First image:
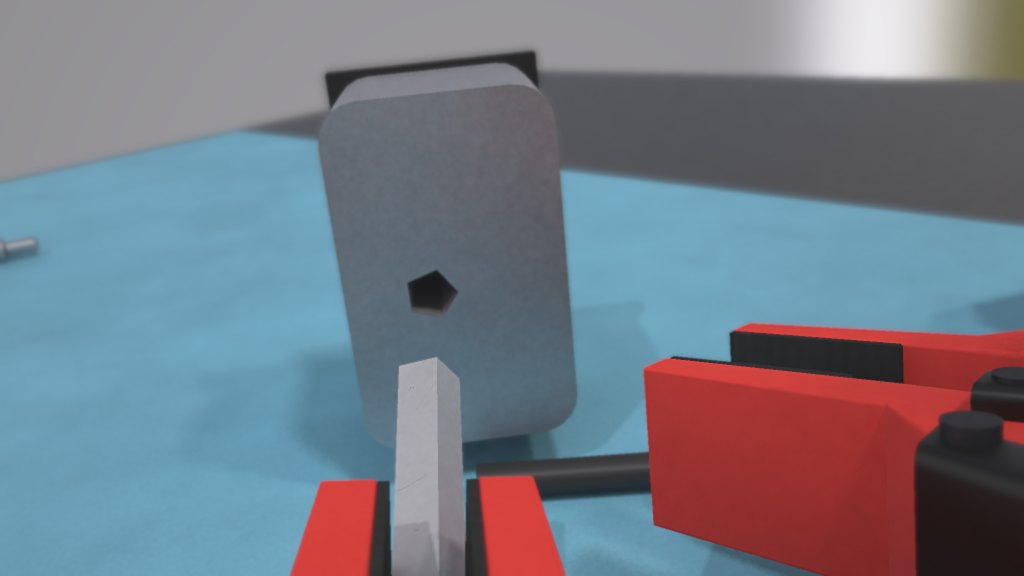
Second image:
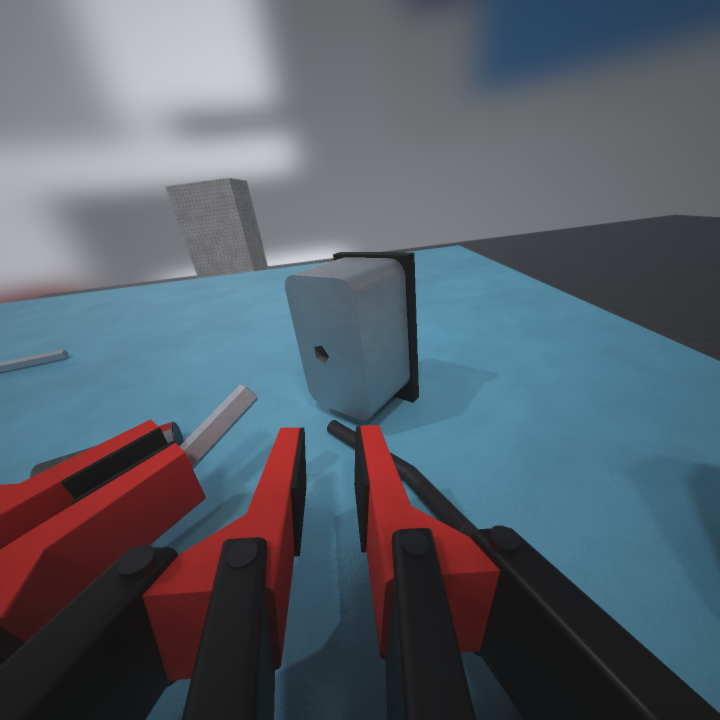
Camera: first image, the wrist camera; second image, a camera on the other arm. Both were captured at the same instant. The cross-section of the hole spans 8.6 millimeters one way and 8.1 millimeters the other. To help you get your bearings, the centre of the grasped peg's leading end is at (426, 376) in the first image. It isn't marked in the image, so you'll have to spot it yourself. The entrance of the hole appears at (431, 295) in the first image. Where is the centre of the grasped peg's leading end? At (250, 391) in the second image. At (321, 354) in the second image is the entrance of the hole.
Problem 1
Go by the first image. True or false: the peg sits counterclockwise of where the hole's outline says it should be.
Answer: False.
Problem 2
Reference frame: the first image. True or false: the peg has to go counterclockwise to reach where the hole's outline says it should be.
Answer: True.
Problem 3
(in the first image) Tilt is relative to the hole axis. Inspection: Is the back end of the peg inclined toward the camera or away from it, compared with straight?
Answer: The back end is inclined 21° away from the camera.
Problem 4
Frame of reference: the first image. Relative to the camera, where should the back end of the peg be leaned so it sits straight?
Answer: Toward the camera
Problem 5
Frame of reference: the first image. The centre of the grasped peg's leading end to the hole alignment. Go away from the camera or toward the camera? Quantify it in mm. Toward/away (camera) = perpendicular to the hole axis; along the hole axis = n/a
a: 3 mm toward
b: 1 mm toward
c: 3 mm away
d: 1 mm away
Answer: d
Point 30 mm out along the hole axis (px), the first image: (432, 373)
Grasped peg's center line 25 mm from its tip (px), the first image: (426, 548)
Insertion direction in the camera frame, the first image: [-0.09, -0.34, 0.94]
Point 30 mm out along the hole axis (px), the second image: (261, 389)
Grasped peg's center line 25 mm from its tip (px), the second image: (192, 451)
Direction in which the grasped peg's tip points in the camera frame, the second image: [0.57, -0.71, 0.42]
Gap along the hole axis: 34 mm
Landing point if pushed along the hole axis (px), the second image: (319, 350)
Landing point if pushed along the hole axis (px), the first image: (426, 287)
